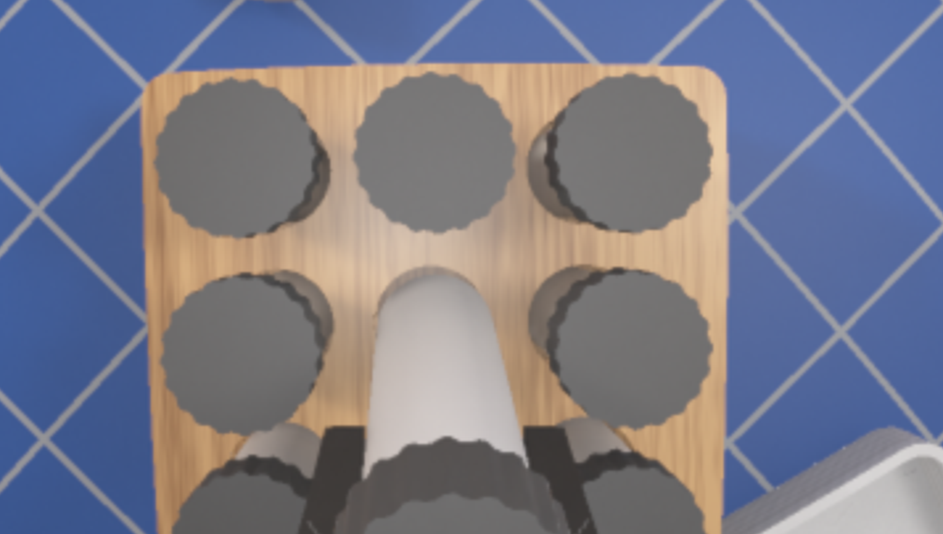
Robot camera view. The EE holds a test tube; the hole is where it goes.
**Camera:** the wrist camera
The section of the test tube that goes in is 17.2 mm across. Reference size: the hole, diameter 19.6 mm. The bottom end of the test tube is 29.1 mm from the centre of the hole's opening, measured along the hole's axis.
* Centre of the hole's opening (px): (431, 322)
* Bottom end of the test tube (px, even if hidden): (435, 329)
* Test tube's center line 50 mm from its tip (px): (443, 448)
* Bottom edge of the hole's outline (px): (430, 379)
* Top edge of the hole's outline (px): (431, 265)
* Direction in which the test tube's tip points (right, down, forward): [0.00, -0.35, 0.94]
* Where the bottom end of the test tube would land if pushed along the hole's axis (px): (431, 314)
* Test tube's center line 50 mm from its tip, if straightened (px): (445, 369)
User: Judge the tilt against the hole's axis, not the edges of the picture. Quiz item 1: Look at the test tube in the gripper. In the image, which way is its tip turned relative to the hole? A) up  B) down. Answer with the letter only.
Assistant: A
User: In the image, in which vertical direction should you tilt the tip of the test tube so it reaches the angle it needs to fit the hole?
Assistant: Down
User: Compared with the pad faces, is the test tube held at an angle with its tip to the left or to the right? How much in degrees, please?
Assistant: 0°
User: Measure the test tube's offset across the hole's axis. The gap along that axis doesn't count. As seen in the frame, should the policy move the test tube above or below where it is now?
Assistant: Below
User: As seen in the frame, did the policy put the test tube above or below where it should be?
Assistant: Above
